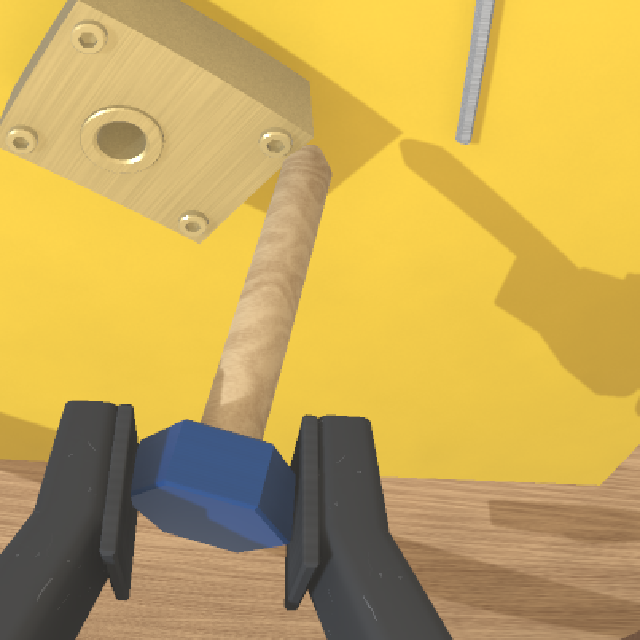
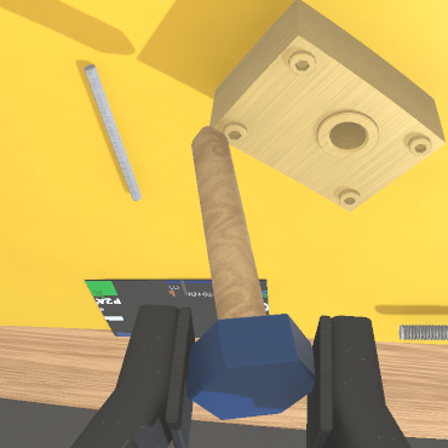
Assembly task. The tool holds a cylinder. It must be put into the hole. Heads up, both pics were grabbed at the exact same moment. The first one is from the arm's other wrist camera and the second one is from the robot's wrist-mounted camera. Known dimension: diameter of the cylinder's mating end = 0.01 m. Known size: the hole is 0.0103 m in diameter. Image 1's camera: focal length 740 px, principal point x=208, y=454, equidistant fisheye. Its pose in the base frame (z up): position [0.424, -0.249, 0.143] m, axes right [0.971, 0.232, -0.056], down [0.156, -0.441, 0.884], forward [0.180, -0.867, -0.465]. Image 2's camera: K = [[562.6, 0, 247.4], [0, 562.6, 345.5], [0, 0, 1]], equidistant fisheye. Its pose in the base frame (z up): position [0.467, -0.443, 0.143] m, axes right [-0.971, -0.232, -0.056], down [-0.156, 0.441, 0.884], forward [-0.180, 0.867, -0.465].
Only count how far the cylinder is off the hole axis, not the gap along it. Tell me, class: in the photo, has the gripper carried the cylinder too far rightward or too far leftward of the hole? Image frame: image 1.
It has carried it too far rightward.
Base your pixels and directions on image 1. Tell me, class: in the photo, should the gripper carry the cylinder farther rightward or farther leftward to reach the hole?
It should carry it farther leftward.
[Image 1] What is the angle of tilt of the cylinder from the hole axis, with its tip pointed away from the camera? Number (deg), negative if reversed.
-4
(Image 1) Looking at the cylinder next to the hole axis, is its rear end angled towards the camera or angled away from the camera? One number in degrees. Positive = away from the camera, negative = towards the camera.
4
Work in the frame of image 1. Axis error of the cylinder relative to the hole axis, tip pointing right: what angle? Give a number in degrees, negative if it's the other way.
12
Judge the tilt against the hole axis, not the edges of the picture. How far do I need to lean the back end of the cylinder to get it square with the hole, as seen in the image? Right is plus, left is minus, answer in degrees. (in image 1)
12°
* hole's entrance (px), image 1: x=121, y=143
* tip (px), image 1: x=312, y=152
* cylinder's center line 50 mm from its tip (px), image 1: x=254, y=350
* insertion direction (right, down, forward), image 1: [0.06, -0.88, 0.46]
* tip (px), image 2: x=207, y=131
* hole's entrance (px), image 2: x=348, y=137
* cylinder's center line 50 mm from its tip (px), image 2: x=232, y=268
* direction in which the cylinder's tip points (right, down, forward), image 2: [-0.16, -0.84, 0.51]
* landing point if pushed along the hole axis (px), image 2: x=207, y=130
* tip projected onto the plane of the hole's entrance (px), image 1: x=312, y=150
